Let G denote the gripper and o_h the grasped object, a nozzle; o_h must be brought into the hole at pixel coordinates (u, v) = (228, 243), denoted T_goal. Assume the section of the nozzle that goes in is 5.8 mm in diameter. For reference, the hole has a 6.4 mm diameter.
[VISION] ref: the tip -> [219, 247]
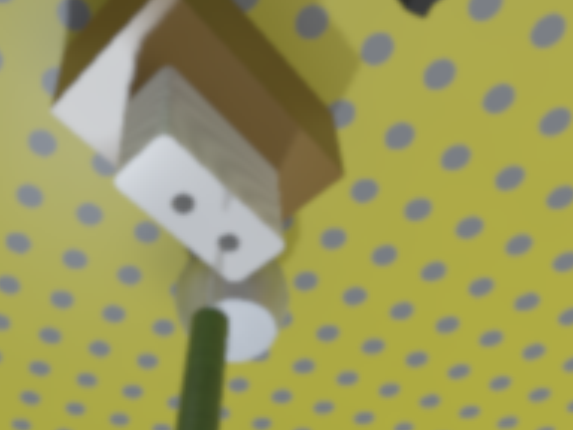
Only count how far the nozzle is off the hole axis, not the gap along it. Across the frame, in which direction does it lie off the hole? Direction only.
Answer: left
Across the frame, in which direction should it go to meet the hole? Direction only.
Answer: right
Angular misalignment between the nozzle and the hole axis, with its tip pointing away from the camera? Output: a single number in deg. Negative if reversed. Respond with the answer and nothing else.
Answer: 3
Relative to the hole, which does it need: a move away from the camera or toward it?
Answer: away
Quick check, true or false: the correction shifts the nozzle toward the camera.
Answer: False
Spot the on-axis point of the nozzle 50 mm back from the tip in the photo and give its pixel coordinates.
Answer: [202, 388]
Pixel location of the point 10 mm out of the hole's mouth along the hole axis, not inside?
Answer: [229, 268]
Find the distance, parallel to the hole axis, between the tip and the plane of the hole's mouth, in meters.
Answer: 0.0088 m
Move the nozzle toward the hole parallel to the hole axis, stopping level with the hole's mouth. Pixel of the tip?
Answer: [219, 225]
